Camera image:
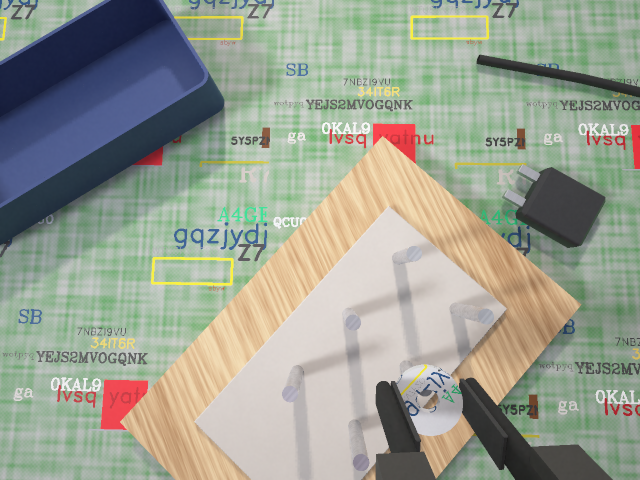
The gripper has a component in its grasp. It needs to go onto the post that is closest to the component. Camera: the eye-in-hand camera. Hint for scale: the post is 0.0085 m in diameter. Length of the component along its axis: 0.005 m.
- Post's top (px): (424, 388)
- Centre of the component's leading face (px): (426, 397)
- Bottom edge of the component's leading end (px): (427, 431)
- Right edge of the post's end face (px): (432, 388)
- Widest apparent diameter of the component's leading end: 69 px
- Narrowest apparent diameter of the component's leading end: 64 px
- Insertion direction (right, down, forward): [0.02, 0.11, 0.99]
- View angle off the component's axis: 21°
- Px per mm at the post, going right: 1.9
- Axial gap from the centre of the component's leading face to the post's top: 0.5 cm
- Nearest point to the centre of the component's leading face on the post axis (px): (427, 391)
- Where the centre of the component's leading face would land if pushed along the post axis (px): (424, 394)
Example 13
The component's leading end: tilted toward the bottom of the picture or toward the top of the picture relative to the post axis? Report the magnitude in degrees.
Up, 2°
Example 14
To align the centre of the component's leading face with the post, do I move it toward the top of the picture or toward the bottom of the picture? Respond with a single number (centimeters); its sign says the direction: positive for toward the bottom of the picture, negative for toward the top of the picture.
-0.3
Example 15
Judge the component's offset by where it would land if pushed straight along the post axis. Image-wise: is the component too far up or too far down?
Too far down
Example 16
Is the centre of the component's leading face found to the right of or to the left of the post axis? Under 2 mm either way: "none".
none
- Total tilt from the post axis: 6°
